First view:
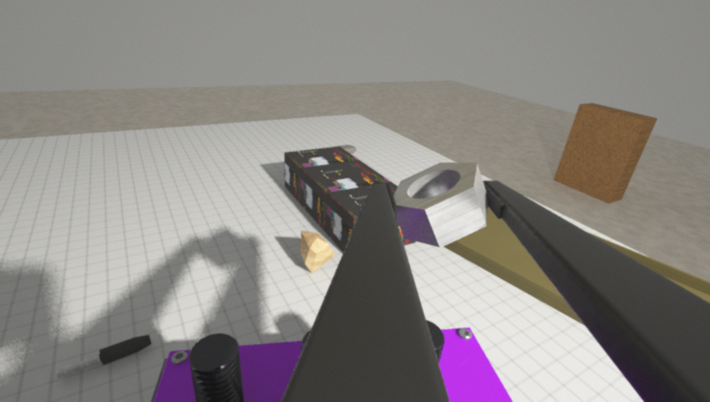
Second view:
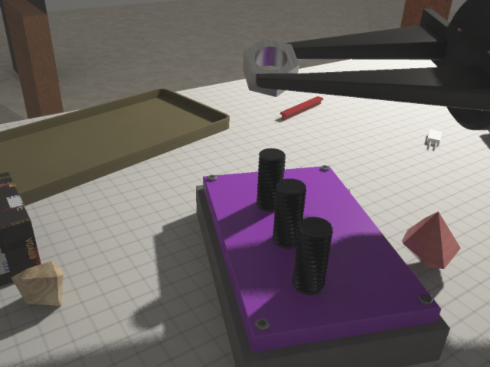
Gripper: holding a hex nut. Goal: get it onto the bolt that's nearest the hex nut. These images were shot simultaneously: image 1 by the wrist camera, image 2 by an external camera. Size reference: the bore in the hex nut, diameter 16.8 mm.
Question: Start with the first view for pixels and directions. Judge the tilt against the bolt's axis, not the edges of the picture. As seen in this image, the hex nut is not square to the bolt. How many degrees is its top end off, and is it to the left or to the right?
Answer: 27 degrees, to the left
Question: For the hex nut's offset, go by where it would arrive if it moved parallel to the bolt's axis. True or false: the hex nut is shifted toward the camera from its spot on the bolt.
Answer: False
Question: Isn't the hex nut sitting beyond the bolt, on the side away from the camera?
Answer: Yes
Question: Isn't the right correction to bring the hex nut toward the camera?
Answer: Yes
